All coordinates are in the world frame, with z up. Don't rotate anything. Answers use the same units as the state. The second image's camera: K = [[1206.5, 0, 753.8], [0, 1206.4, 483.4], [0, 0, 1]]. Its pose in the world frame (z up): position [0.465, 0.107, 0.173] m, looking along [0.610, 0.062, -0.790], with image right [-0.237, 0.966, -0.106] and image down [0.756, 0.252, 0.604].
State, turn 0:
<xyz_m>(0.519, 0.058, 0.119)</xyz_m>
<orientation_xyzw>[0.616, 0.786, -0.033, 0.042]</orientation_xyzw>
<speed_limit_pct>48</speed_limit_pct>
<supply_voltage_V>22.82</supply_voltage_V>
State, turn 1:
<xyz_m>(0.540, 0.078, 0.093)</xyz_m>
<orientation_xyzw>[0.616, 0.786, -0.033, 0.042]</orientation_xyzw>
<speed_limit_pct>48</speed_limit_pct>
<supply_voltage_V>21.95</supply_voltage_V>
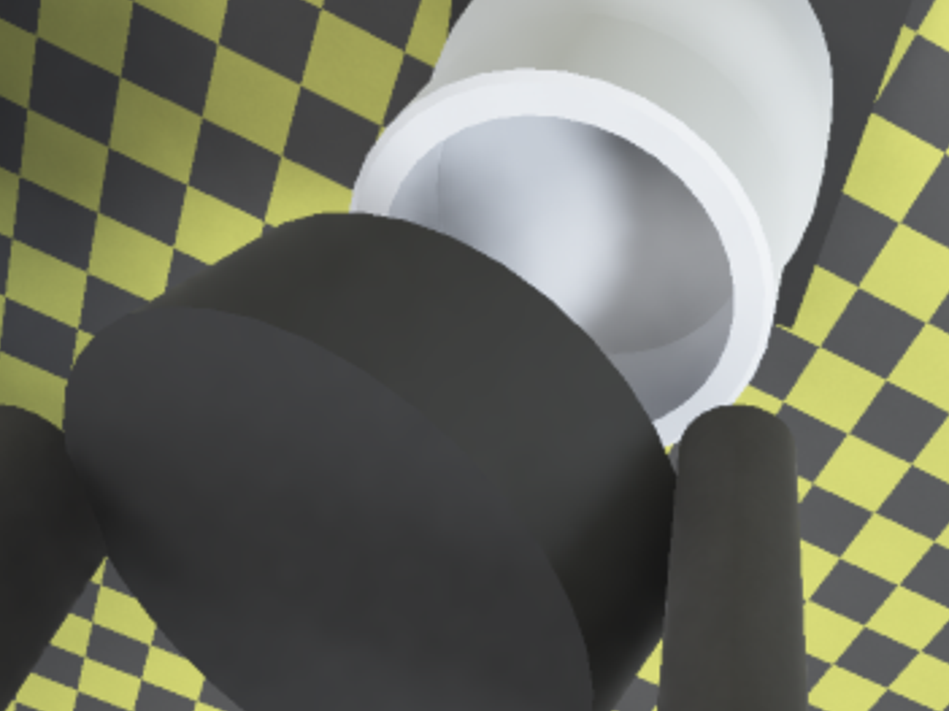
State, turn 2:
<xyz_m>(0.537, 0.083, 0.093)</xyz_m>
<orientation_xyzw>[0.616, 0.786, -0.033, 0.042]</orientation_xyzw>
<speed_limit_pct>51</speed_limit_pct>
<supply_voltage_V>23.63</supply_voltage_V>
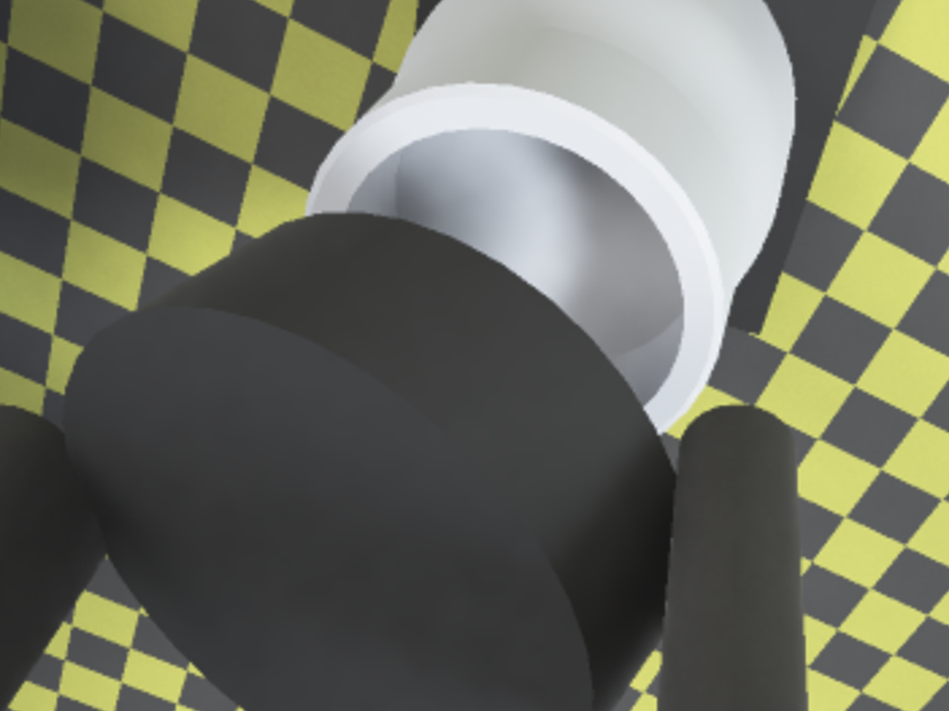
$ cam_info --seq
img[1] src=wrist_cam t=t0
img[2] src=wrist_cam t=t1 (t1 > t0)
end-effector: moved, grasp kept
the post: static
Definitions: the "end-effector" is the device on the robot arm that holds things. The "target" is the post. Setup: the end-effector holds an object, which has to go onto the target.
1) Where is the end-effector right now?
(0.537, 0.083, 0.093)
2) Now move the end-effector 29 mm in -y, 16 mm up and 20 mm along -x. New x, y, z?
(0.517, 0.054, 0.109)
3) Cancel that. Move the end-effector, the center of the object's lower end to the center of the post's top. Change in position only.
(-0.004, -0.001, -0.025)
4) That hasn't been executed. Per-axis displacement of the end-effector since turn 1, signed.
(-0.003, 0.005, 0.000)
